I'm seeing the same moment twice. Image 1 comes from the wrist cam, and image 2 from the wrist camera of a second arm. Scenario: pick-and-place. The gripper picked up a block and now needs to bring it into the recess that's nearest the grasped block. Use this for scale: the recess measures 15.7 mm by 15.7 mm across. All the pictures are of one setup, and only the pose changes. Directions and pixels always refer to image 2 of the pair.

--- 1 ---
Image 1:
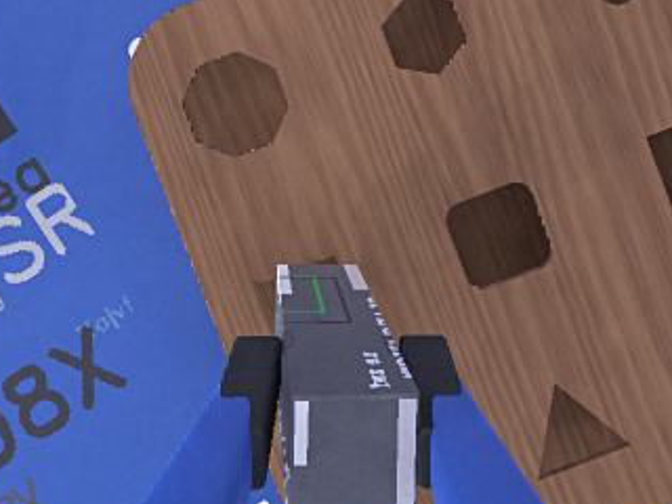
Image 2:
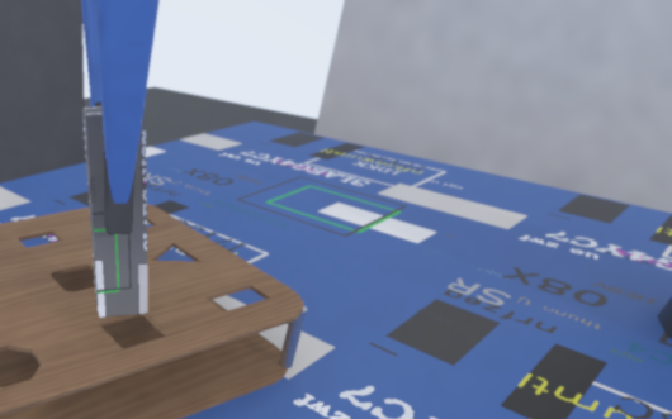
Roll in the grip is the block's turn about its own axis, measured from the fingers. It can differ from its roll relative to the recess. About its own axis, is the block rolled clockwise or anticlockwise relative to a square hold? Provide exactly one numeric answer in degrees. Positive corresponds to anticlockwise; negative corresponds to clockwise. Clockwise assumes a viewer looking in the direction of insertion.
-2
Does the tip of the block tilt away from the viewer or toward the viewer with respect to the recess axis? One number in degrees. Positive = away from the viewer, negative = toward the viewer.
-5
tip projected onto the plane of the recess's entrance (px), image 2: (120, 327)

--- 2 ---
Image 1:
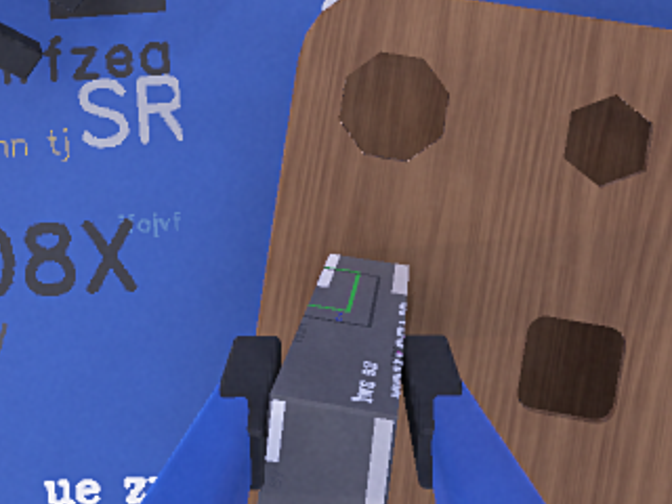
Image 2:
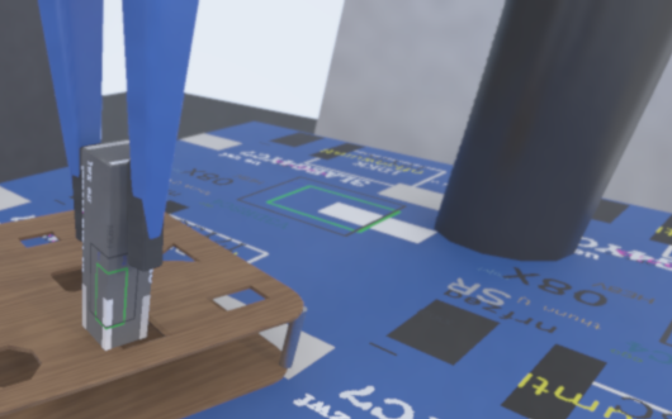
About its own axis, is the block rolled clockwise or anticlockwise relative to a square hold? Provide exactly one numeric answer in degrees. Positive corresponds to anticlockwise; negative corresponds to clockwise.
-7
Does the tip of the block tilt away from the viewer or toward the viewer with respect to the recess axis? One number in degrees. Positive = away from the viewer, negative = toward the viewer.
3
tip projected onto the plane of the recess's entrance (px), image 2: (113, 333)

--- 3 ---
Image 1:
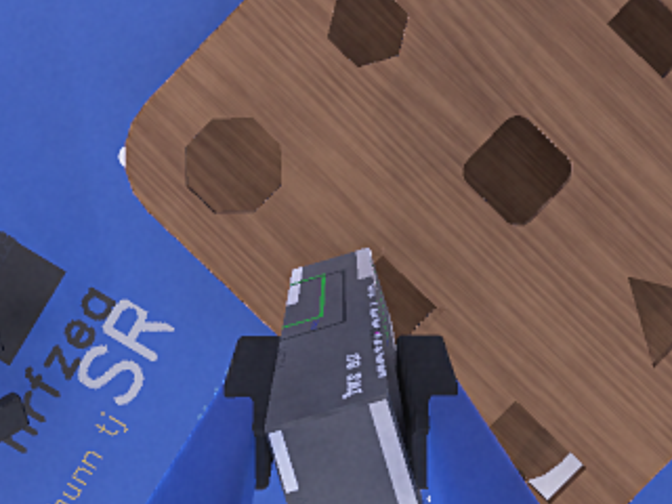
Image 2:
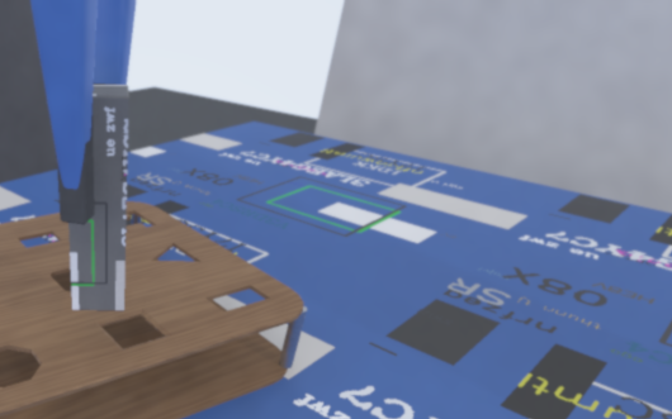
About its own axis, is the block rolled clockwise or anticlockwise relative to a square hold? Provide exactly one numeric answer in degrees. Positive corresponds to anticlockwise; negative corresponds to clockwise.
16
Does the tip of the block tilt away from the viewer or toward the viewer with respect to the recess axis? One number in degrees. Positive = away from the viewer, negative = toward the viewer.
0
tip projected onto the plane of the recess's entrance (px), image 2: (99, 338)

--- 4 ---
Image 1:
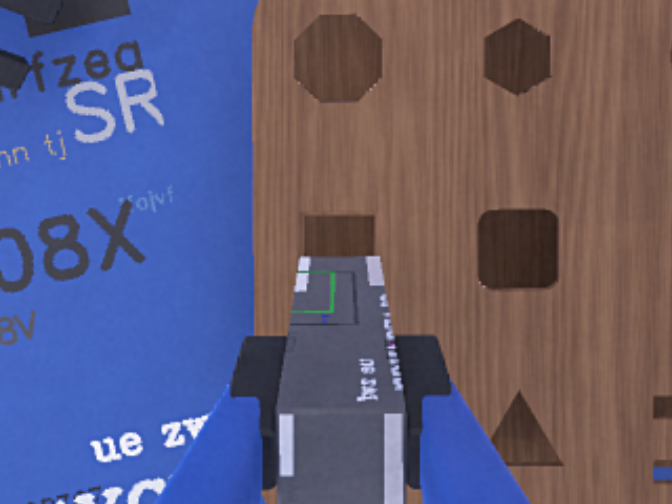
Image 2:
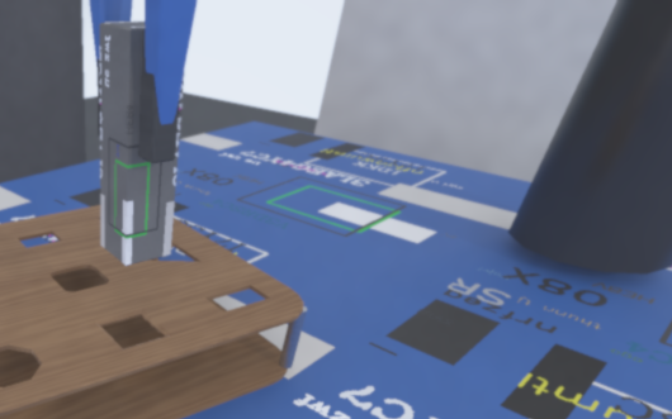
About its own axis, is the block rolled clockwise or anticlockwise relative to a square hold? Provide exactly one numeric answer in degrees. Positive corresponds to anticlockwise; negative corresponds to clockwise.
0
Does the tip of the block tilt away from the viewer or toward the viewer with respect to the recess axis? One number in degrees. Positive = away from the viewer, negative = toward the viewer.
0
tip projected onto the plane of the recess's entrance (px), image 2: (132, 328)

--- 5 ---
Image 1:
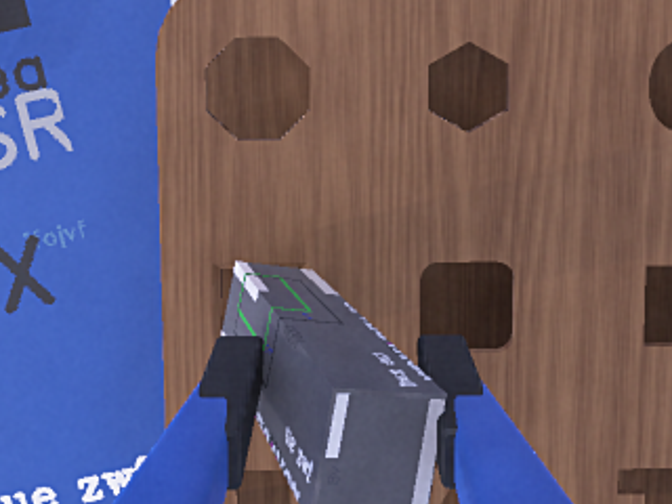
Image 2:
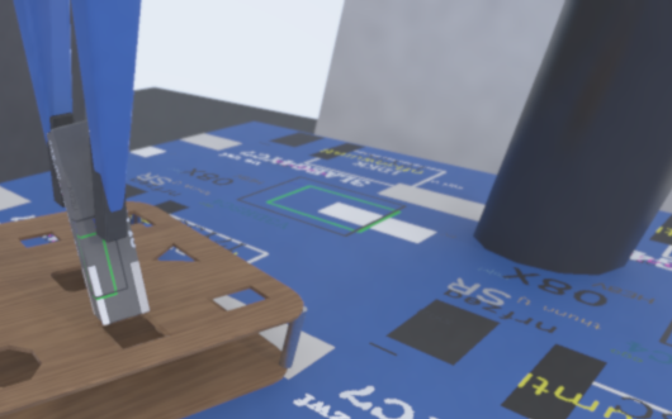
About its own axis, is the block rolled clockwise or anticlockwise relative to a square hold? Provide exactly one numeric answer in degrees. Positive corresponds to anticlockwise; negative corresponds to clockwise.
-12
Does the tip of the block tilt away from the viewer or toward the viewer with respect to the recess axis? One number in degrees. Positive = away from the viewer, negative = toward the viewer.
-14
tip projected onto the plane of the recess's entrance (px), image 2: (120, 328)

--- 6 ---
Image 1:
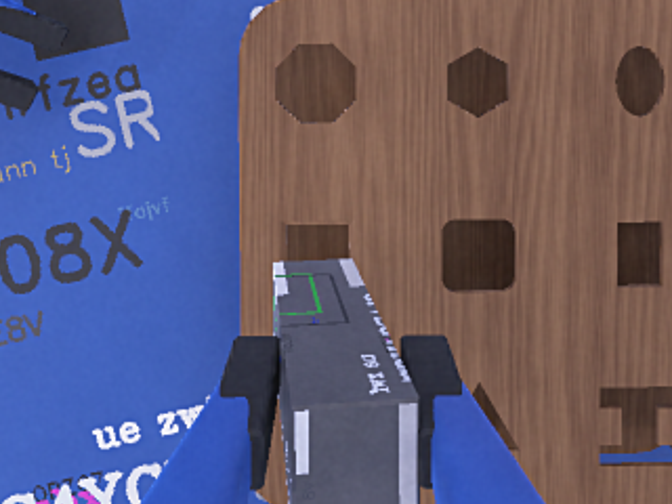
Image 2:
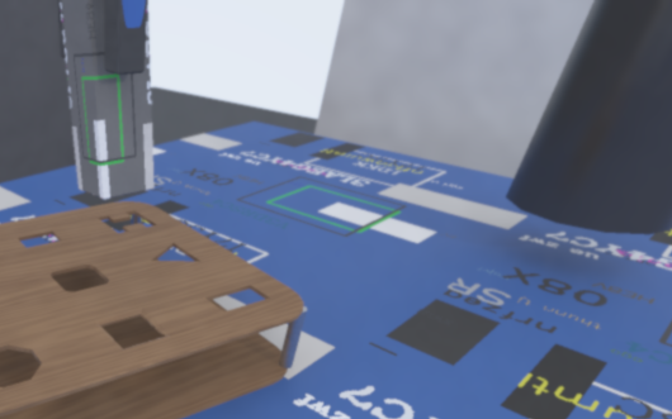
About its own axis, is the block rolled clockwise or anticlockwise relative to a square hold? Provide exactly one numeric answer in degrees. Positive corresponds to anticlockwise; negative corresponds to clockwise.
0
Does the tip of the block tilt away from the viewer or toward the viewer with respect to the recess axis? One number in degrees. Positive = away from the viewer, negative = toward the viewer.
-6
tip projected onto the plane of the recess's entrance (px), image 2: (114, 333)
